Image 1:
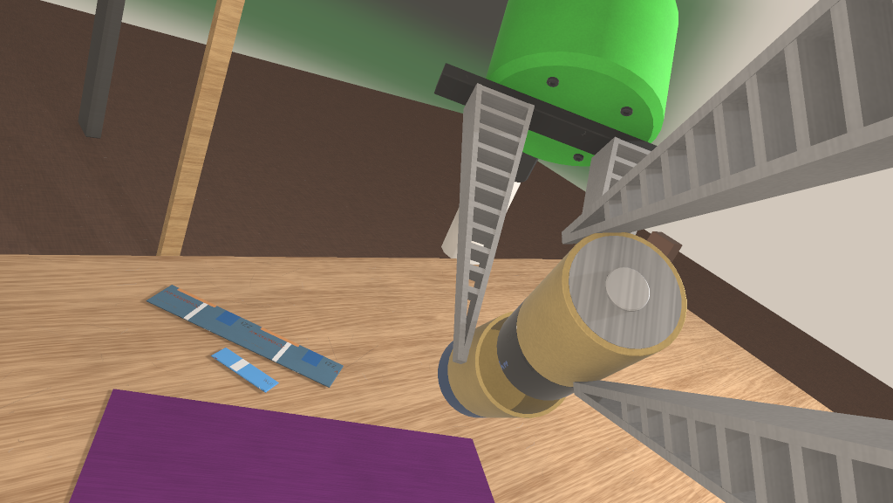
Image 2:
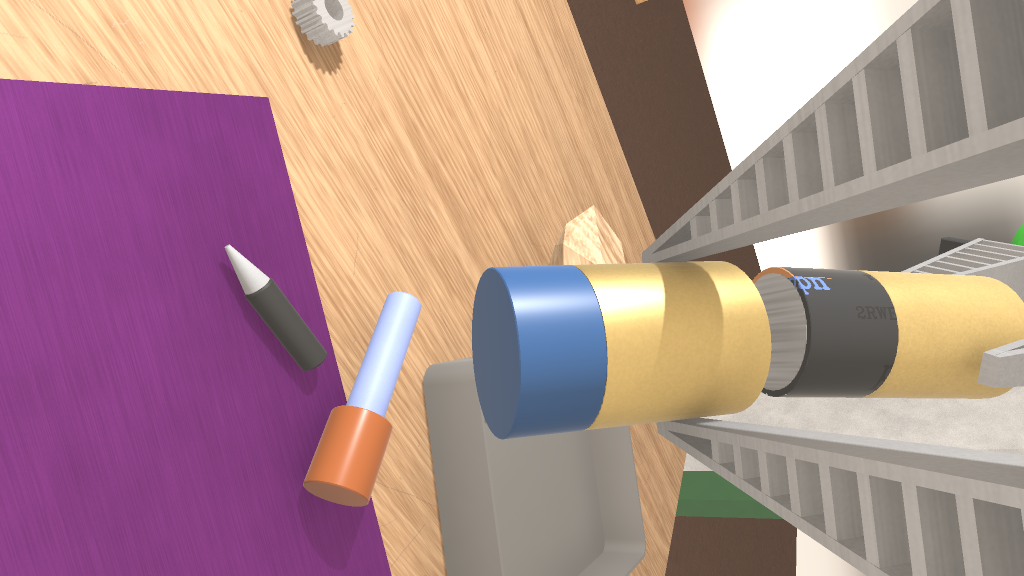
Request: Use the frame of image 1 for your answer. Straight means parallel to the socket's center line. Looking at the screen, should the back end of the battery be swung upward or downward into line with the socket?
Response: downward
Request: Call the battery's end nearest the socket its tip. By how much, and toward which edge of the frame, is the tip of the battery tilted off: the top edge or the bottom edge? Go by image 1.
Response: 9° toward the bottom edge
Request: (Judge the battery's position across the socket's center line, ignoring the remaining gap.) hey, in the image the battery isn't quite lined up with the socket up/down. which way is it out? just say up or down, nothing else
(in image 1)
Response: up
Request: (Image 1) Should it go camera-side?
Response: Yes.
